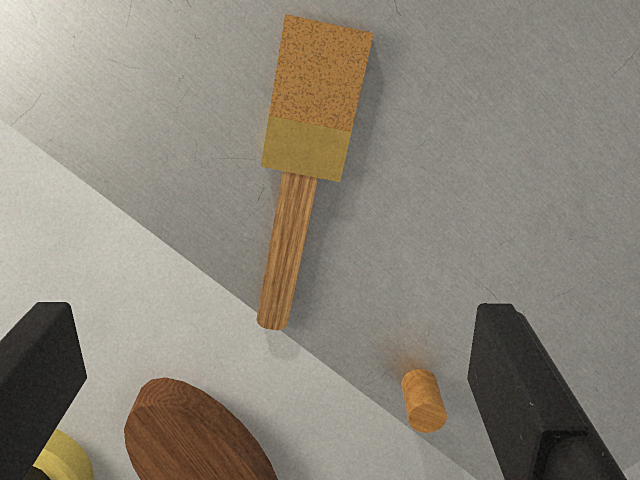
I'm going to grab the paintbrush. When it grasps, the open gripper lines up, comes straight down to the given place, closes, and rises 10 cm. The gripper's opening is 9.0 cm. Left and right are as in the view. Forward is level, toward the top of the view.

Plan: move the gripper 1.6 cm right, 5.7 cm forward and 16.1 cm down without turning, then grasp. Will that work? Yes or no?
Yes
